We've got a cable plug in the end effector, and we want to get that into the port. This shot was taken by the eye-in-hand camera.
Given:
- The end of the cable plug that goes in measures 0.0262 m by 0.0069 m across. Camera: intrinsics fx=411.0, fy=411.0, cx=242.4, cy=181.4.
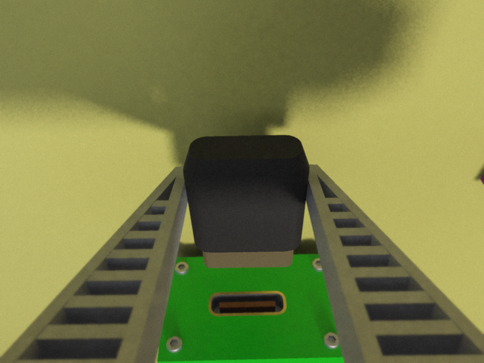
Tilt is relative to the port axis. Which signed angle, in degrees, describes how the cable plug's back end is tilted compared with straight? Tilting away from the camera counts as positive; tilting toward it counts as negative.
+3.3°
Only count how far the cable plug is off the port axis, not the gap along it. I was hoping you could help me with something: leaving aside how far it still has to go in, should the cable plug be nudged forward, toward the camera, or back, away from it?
back
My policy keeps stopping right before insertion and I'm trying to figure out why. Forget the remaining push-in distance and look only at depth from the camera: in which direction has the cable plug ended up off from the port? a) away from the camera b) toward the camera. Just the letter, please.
b
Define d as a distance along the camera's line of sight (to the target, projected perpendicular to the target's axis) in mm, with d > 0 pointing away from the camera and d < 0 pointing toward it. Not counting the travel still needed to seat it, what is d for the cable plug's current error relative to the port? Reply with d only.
-4
